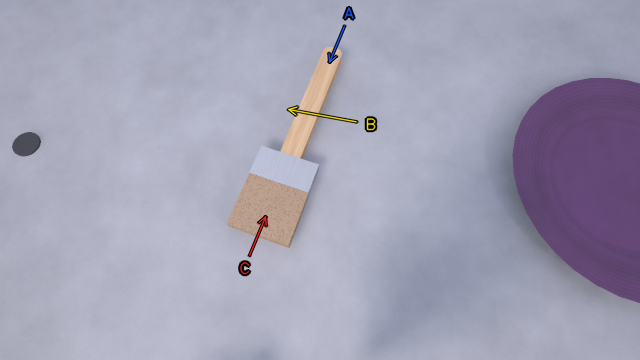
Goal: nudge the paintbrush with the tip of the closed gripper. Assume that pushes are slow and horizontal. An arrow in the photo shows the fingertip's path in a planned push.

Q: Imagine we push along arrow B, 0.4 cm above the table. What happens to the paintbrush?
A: It slides, and turns counterclockwise by about 25° (seen from above).
